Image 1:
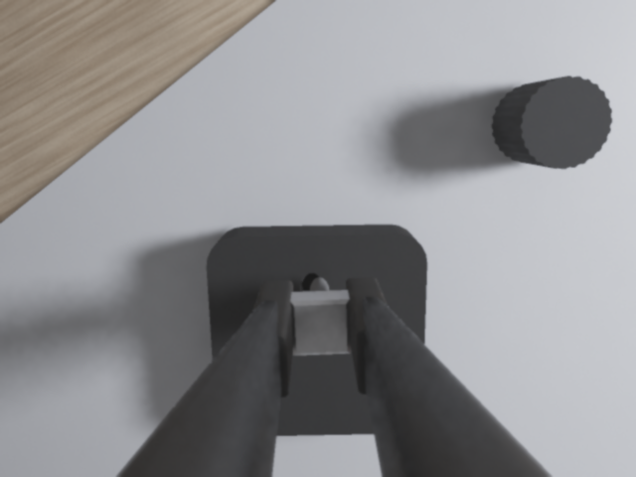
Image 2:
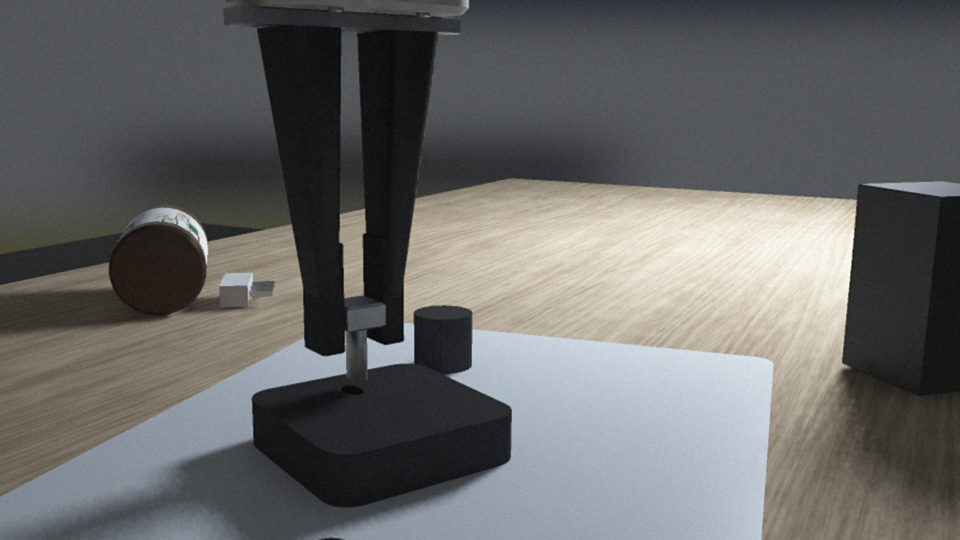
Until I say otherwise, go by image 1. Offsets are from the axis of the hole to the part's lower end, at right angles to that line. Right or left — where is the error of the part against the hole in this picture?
Right
